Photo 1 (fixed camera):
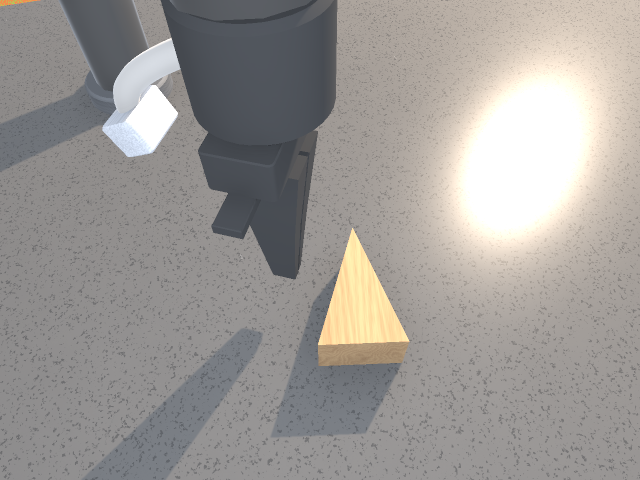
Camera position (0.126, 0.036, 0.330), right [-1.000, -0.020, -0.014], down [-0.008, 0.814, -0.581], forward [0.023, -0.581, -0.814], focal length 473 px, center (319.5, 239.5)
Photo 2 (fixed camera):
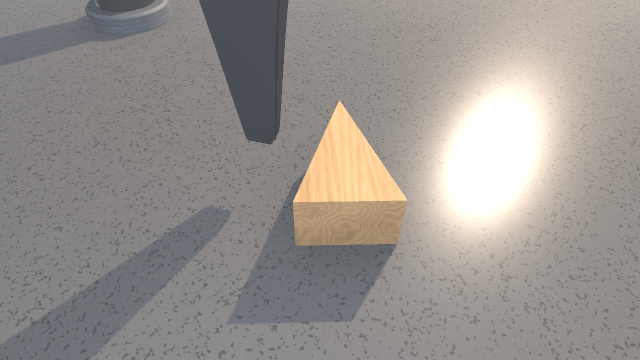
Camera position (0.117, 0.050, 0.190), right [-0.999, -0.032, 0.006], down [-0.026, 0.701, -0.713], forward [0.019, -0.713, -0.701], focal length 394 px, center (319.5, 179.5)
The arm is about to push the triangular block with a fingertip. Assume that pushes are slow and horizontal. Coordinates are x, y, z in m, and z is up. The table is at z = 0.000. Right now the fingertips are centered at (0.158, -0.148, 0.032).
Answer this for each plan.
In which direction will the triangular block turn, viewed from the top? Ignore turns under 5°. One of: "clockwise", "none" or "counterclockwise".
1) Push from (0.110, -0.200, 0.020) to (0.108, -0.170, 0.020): none
